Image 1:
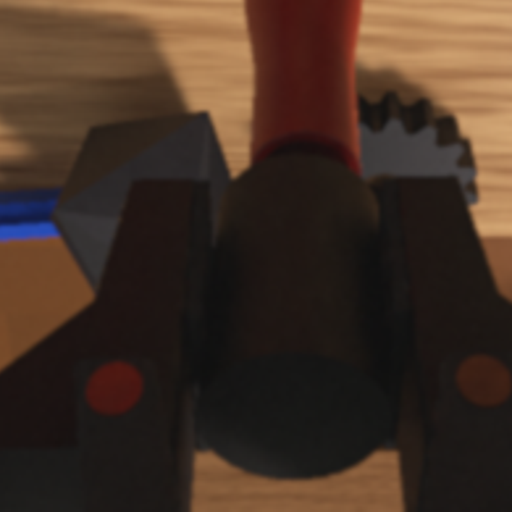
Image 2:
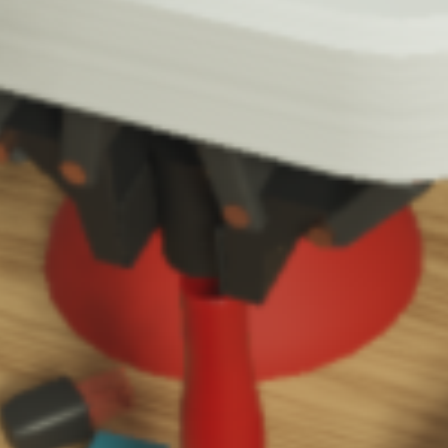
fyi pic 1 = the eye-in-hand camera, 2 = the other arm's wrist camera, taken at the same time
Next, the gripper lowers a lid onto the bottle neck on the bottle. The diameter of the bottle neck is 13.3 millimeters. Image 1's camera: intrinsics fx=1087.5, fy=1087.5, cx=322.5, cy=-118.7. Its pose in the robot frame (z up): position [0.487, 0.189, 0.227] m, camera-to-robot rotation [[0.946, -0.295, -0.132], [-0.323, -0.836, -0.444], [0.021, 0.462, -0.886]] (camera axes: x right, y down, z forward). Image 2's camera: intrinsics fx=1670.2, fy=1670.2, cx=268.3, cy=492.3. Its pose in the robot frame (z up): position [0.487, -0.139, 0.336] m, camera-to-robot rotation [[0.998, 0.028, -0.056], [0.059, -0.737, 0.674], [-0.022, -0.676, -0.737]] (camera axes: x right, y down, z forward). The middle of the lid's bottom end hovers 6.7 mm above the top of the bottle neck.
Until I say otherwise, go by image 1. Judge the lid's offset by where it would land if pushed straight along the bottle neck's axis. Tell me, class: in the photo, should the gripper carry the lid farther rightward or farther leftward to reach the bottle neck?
It should carry it farther rightward.
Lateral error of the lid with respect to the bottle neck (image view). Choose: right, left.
Left
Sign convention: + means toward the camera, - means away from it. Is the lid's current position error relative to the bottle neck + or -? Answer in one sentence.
The error is +.
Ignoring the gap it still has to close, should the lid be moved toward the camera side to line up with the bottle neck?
No
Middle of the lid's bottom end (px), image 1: (298, 213)
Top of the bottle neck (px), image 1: (304, 175)
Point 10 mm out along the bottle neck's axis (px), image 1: (305, 240)
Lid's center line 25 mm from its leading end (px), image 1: (293, 414)
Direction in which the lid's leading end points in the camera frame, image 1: [0.00, -0.46, 0.89]
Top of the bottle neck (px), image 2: (212, 279)
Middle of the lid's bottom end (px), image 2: (209, 249)
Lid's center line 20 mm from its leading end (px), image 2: (201, 161)
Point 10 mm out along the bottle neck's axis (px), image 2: (210, 238)
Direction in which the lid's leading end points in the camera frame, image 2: [0.04, 0.68, 0.73]
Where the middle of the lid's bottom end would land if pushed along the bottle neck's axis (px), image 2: (210, 276)
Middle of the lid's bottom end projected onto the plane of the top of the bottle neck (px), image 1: (298, 171)
